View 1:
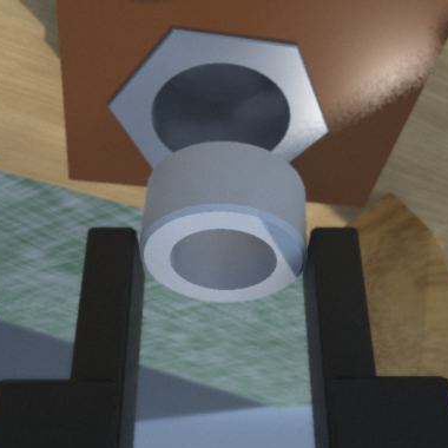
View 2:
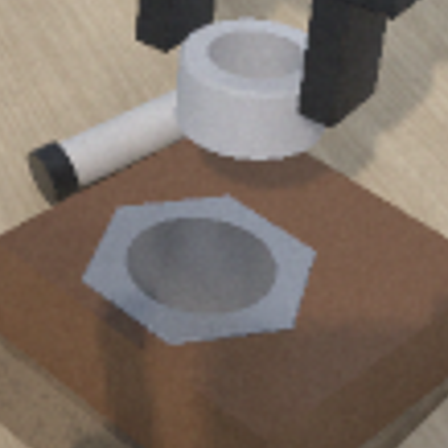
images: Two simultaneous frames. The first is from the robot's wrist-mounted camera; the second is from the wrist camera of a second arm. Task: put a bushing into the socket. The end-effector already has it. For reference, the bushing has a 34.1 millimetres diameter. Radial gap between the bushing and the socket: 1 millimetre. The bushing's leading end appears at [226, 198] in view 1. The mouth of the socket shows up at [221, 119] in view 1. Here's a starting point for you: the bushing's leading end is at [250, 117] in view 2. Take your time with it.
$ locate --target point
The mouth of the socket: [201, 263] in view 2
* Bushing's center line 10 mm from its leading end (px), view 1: [224, 235]
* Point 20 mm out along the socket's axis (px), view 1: [221, 177]
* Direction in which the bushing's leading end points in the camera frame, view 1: [0.02, -0.84, 0.54]
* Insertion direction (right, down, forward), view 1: [-0.02, -0.84, 0.54]
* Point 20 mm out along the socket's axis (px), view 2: [209, 196]
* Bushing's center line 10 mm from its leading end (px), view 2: [254, 79]
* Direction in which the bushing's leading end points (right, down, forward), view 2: [-0.08, 0.78, 0.63]
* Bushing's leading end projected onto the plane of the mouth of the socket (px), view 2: [233, 242]
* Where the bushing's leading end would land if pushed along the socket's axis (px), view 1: [225, 83]

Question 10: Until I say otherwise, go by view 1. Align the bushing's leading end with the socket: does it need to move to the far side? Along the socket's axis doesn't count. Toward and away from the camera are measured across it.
Yes

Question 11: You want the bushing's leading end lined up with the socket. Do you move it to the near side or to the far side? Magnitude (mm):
12 mm to the far side

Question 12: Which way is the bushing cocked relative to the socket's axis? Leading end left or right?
Right
